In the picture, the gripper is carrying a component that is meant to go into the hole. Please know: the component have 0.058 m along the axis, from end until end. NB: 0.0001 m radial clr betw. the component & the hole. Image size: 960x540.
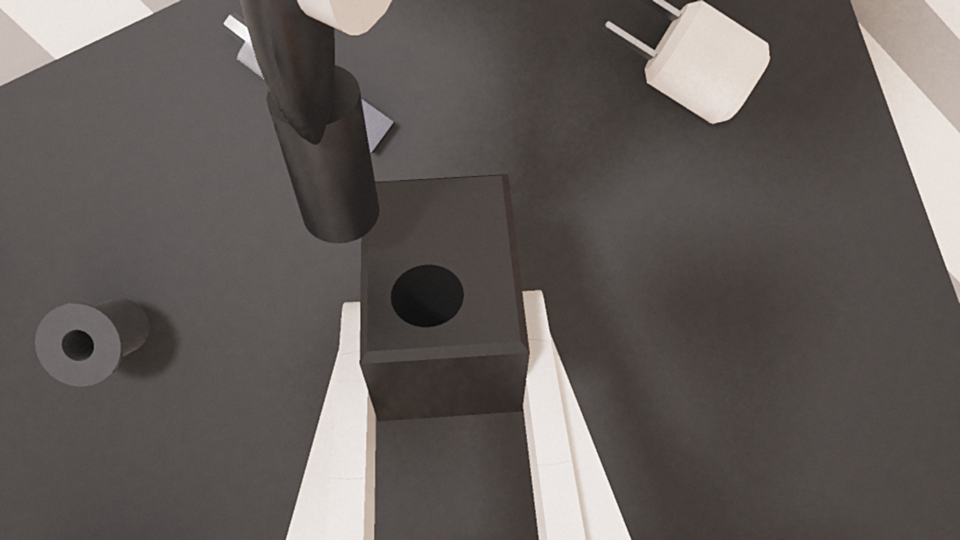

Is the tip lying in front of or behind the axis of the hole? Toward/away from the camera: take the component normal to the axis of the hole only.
Behind
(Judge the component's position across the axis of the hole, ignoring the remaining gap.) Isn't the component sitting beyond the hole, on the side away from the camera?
Yes
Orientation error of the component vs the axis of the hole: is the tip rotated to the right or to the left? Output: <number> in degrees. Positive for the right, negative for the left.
-1
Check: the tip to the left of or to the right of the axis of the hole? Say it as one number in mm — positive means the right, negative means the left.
-10.5
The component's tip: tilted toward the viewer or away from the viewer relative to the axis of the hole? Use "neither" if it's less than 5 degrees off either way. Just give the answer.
neither
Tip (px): [341, 214]
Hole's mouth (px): [427, 295]
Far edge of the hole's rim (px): [420, 265]
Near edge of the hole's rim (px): [434, 326]
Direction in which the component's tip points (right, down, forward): [-0.01, 0.56, 0.83]
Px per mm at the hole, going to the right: 6.3
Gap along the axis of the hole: 12.1 mm
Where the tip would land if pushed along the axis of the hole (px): [353, 259]
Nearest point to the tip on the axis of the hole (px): [422, 252]
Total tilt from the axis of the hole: 1 degree
